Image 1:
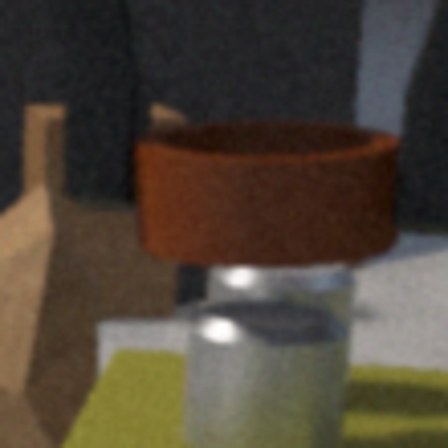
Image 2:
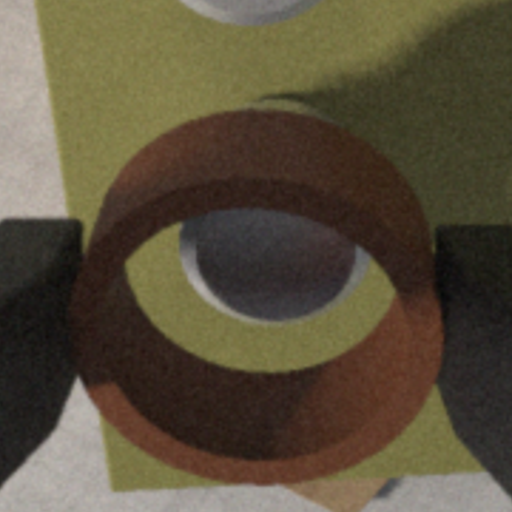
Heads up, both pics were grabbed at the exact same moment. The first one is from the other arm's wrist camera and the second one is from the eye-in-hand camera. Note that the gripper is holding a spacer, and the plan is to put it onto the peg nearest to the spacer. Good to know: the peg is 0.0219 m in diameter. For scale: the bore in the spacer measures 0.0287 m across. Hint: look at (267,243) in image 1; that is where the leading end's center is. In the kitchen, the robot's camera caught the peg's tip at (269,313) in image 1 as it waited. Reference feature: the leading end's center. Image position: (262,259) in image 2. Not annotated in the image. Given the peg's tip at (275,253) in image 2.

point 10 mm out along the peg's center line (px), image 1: (274,239)
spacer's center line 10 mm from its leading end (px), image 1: (267,169)
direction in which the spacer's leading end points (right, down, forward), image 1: [0.01, 0.95, 0.30]
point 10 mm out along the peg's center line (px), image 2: (275,303)
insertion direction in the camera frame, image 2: [0.00, -0.41, 0.91]
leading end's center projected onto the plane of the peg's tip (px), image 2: (262,218)
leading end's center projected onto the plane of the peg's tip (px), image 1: (263,306)
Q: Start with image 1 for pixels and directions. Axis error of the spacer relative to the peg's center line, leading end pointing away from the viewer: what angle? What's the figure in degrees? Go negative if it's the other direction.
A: 1
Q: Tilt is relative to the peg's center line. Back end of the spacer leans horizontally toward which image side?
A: Left
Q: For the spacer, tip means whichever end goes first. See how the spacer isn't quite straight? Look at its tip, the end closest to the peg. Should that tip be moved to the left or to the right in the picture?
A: Left
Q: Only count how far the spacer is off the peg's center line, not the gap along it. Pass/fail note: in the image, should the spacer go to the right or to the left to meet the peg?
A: To the right
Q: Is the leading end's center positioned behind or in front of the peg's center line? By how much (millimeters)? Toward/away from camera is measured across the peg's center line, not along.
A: behind, 4.6 mm
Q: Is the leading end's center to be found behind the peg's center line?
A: yes
